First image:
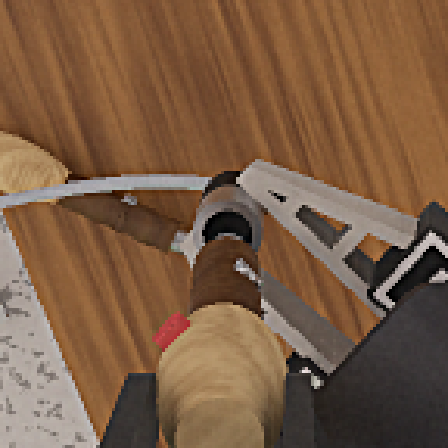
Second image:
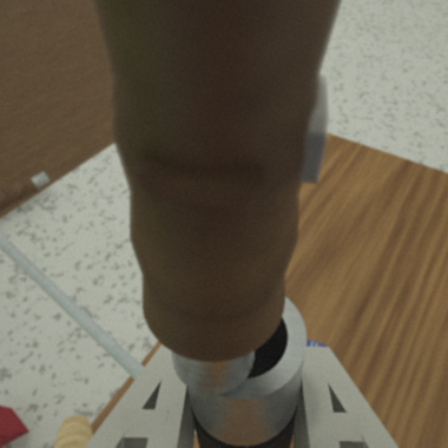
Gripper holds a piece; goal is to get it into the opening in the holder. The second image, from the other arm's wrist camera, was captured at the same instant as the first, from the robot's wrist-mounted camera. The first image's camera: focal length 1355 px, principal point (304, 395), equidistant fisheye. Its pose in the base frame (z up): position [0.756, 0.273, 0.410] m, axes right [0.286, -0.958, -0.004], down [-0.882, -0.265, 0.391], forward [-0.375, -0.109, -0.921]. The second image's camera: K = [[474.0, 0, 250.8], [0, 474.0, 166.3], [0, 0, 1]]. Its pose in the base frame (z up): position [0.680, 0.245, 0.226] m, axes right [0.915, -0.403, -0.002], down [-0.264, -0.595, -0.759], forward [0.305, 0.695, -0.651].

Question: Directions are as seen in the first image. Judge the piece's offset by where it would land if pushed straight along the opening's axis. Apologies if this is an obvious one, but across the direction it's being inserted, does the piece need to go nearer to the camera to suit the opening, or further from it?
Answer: nearer
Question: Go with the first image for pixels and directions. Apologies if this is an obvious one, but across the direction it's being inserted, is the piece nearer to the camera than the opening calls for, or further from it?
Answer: further
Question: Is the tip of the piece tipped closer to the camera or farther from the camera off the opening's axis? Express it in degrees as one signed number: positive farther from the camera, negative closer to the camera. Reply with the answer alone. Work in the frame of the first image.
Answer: 2
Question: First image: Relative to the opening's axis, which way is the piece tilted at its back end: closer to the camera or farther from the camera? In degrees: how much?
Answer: closer, 2°
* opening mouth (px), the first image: (227, 234)
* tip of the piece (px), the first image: (227, 254)
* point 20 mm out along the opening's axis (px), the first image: (220, 268)
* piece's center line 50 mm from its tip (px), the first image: (223, 346)
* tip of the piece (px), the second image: (213, 354)
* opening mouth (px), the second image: (243, 334)
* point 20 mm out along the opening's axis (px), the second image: (241, 183)
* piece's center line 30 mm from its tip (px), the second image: (217, 68)
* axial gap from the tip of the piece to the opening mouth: 0.4 mm
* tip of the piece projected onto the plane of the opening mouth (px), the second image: (213, 356)
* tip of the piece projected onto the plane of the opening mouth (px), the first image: (227, 253)
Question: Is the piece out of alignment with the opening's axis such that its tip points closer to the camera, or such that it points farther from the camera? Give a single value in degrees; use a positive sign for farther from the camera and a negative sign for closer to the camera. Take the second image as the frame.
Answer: 1
